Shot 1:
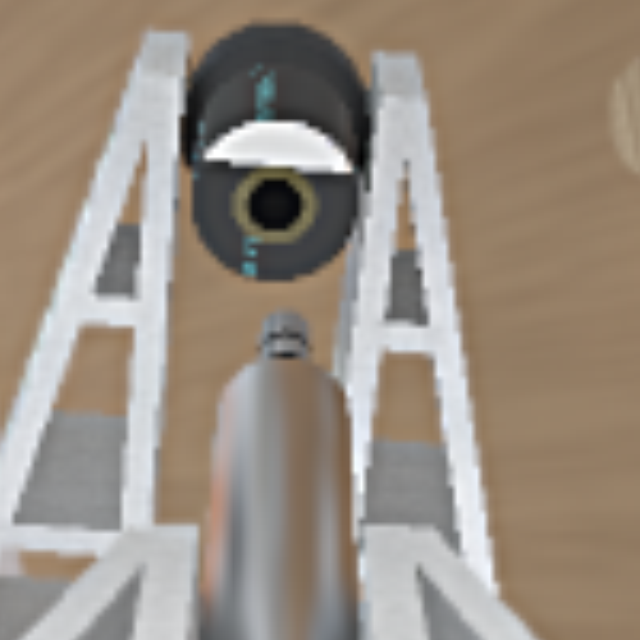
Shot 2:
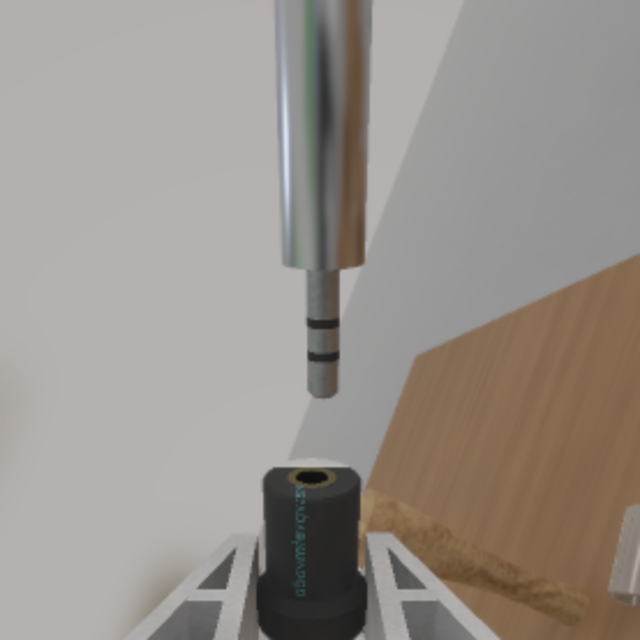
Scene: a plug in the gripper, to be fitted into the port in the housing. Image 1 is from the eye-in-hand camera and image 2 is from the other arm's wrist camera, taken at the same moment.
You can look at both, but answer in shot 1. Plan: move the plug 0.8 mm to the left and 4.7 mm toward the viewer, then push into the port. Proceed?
Yes. It's already straight, so go ahead.
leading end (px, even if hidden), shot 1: (285, 329)
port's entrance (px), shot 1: (274, 205)
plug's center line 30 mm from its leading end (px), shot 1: (281, 541)
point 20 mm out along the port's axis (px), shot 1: (273, 310)
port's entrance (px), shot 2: (311, 477)
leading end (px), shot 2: (323, 395)
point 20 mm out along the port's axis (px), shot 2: (311, 316)
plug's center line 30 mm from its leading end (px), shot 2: (323, 73)
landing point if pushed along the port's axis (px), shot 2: (322, 493)
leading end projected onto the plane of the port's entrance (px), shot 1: (285, 264)
